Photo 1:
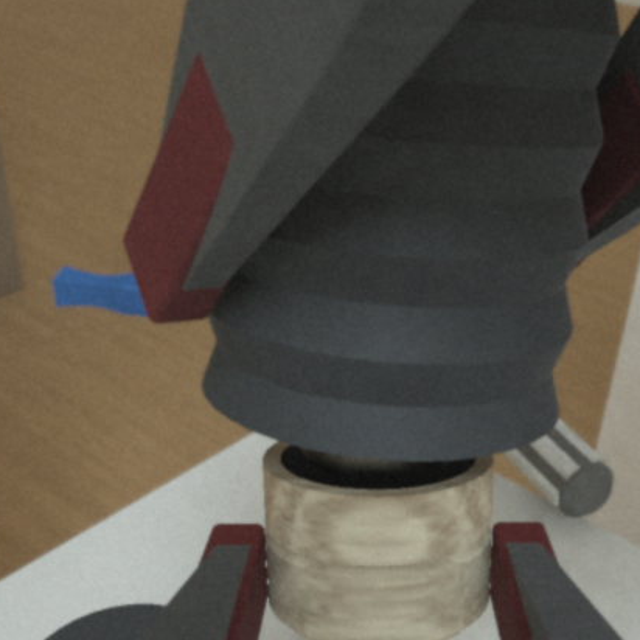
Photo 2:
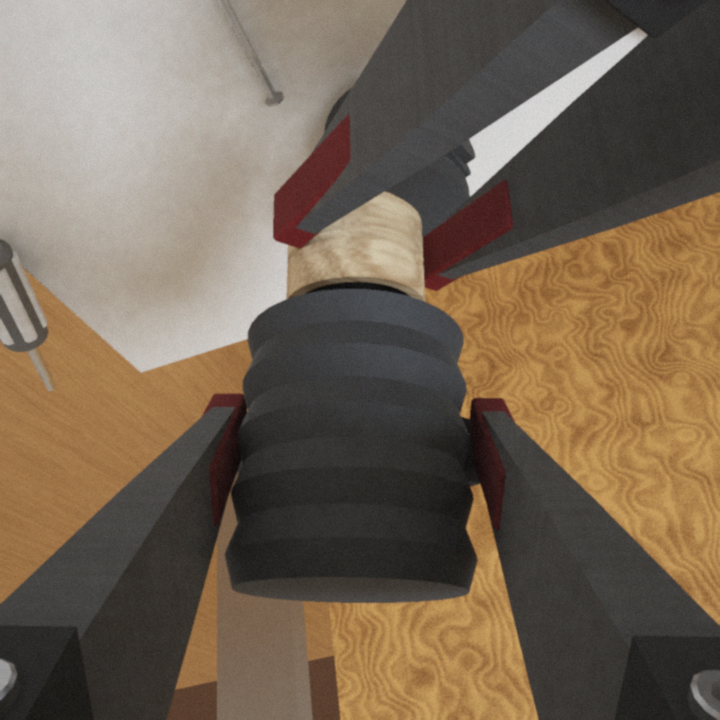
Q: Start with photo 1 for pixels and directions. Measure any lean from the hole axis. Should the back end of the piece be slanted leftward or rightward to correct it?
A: It should be slanted leftward.
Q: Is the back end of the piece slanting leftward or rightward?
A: It slants rightward.
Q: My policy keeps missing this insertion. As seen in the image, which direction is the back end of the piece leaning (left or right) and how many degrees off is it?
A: Right, 5 degrees
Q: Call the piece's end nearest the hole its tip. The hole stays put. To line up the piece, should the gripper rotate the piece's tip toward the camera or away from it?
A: Rotate the tip 5° toward the camera.
